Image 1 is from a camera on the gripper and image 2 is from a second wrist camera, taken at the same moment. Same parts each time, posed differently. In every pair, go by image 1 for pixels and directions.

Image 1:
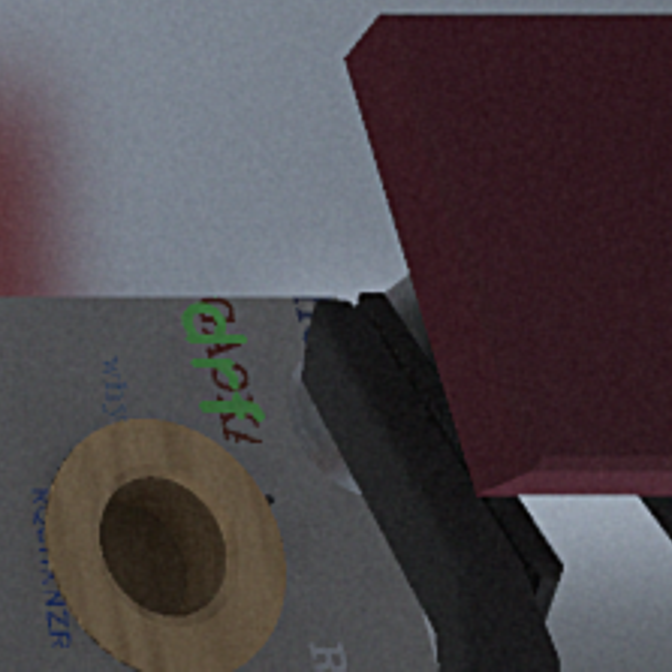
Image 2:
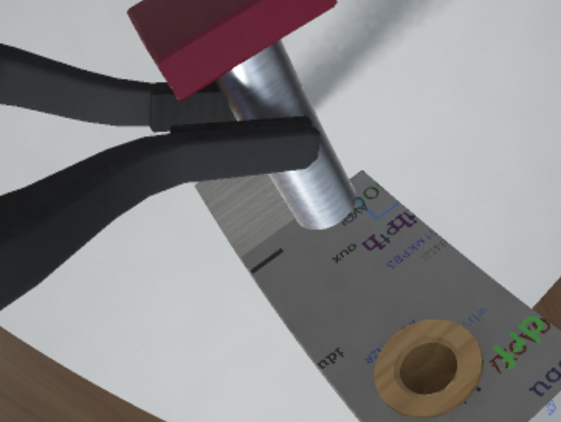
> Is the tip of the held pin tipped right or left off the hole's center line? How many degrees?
0.0°

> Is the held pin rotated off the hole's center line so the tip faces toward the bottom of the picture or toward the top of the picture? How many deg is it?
0.0°

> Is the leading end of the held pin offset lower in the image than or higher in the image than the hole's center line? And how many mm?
0.0 mm
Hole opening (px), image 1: [165, 543]
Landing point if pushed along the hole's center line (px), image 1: [165, 543]

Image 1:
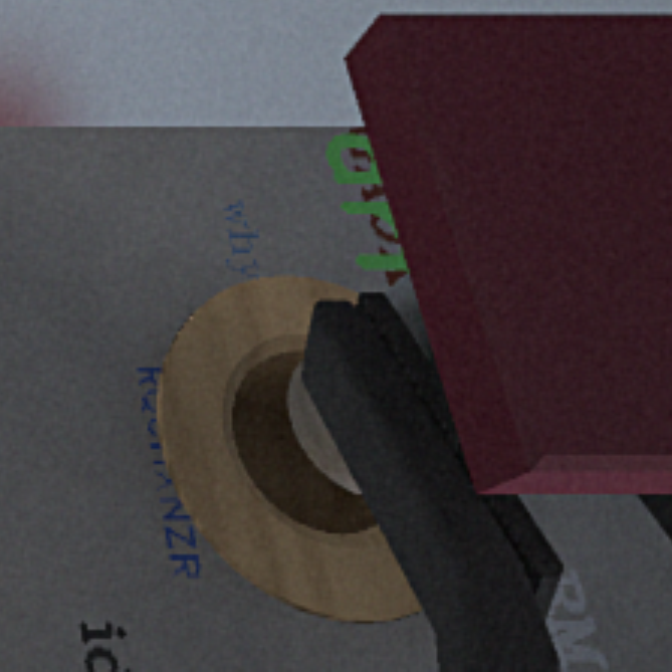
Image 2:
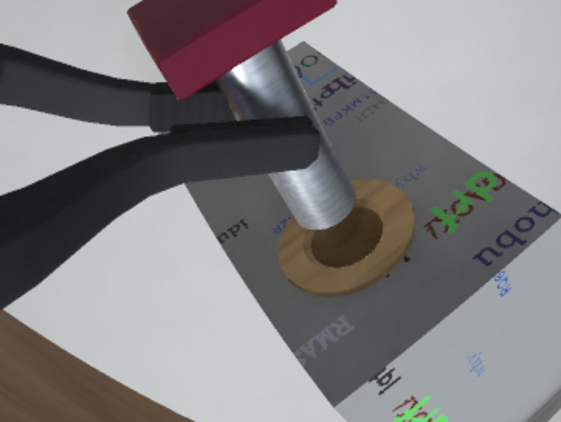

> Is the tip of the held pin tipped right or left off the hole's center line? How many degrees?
0.0°

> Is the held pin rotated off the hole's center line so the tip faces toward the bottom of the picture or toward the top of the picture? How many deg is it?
0.0°

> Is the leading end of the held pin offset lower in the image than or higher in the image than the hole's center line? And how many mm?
Lower, 0.4 mm
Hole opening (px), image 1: [324, 436]
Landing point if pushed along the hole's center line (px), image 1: [326, 441]

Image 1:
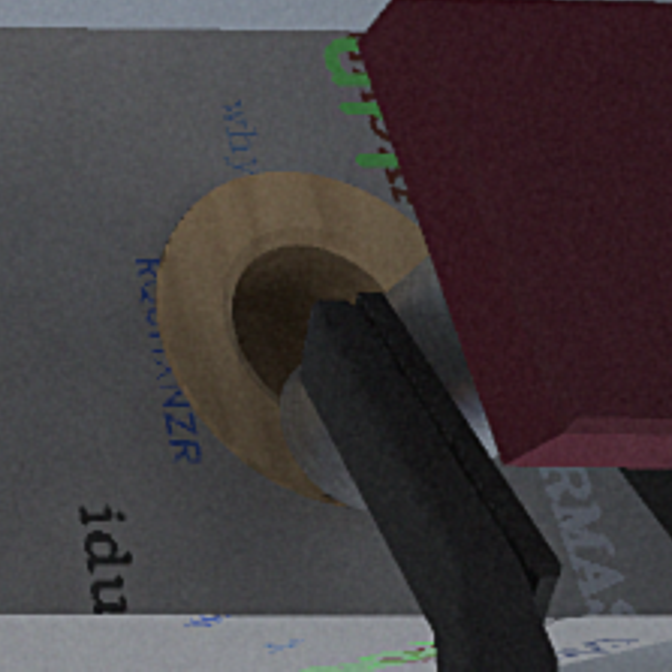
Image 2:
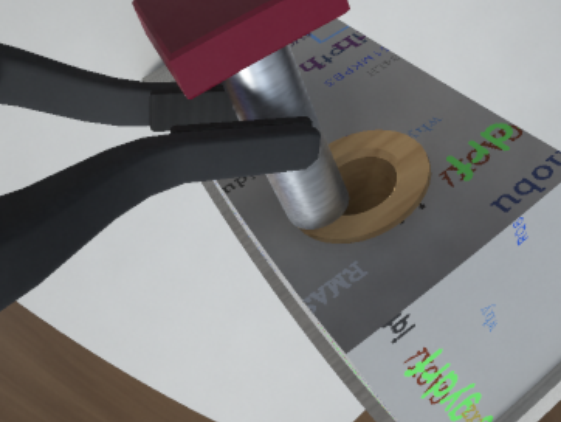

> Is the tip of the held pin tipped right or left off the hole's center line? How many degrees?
Left, 1.8°

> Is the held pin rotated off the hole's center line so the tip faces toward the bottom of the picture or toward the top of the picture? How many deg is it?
Down, 1.8°

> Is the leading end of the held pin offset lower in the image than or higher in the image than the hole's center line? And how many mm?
Lower, 7.2 mm
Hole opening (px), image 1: [325, 325]
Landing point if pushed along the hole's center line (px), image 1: [352, 432]

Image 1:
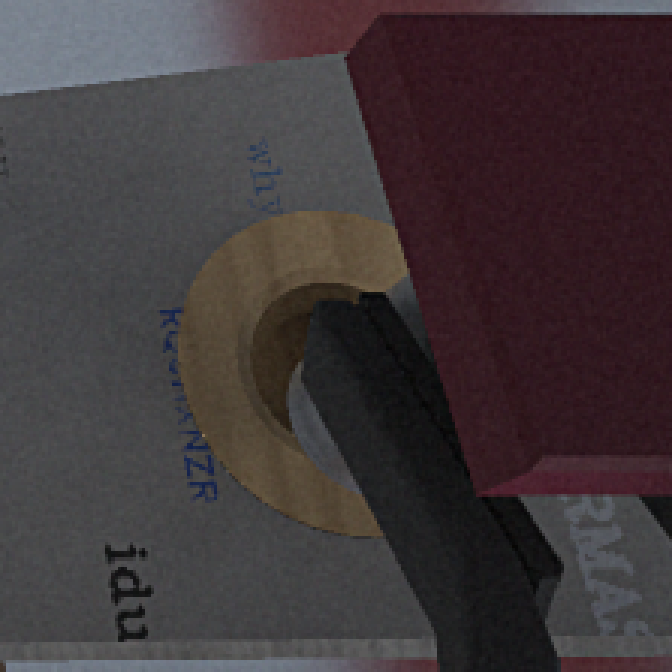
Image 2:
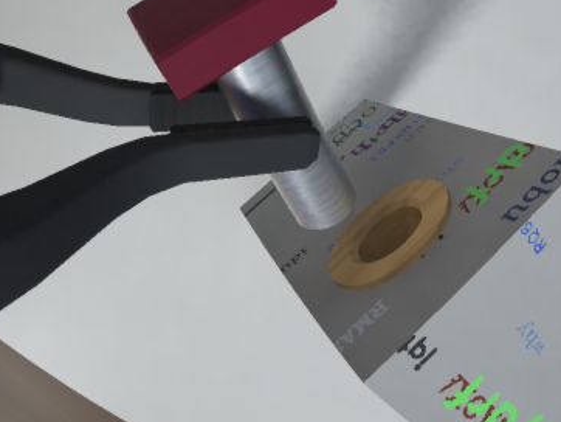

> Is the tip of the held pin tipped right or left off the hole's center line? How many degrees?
Left, 19.0°

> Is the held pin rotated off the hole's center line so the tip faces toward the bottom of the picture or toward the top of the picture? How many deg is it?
Down, 7.2°

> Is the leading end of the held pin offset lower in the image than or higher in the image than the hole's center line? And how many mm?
Lower, 4.7 mm
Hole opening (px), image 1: [338, 364]
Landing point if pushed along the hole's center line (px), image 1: [354, 431]

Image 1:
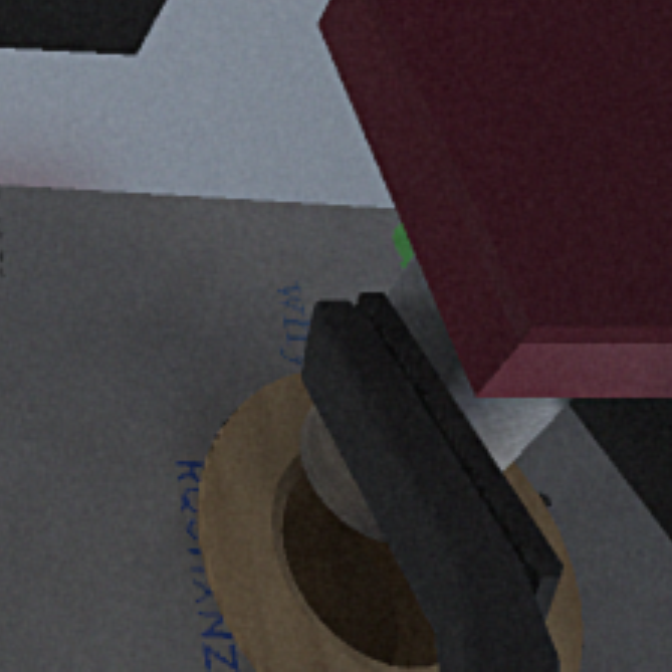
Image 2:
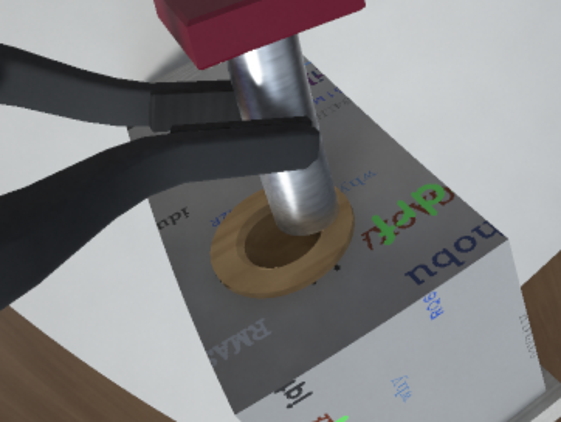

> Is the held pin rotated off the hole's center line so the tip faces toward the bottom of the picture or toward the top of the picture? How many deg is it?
Down, 7.4°

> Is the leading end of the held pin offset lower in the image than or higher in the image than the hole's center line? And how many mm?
Higher, 5.1 mm
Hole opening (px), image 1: [387, 552]
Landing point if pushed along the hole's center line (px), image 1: [373, 468]

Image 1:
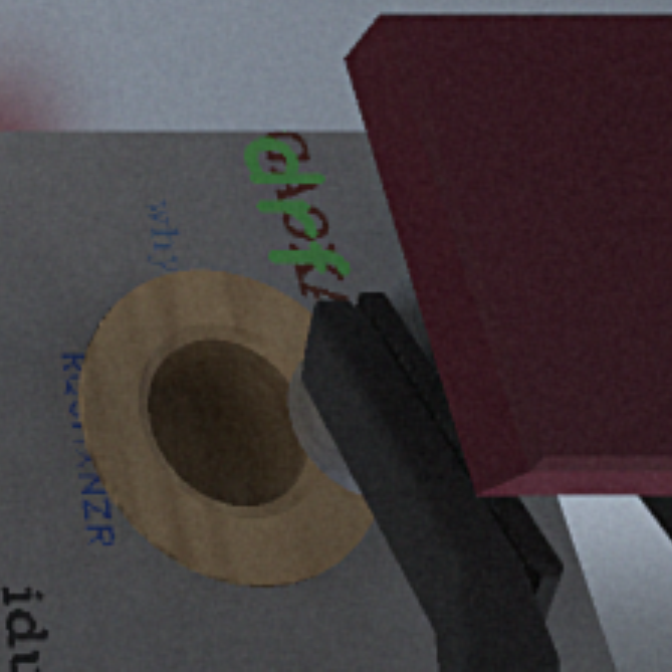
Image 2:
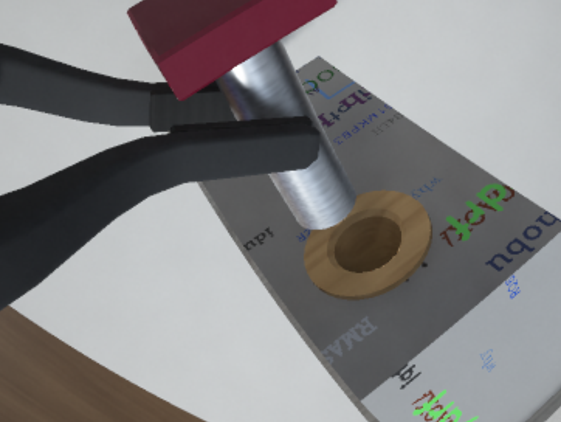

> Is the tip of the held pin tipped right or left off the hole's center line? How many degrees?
0.0°

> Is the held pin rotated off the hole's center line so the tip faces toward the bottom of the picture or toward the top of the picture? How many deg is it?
0.0°

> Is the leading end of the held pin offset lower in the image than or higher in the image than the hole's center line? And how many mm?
Lower, 3.5 mm
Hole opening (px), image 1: [231, 416]
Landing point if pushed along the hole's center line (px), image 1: [289, 464]
